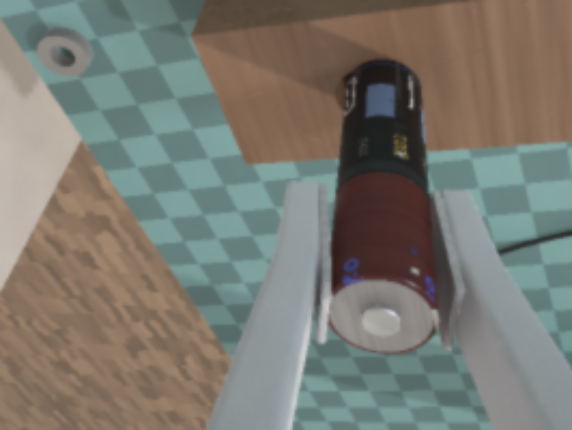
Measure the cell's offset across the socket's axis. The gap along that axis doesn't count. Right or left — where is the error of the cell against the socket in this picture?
Right
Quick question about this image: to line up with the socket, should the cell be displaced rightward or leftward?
It should be displaced leftward.
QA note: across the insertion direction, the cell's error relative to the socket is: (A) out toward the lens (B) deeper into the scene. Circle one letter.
A
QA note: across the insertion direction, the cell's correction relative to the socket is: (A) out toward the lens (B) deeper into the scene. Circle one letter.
B
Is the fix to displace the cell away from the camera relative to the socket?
Yes
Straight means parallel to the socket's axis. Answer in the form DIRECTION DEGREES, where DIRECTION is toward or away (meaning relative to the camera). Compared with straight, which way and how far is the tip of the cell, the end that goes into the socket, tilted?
away 8
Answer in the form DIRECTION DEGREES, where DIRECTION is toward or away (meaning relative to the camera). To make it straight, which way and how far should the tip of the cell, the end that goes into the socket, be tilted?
toward 8
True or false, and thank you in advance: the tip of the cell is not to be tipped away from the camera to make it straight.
True
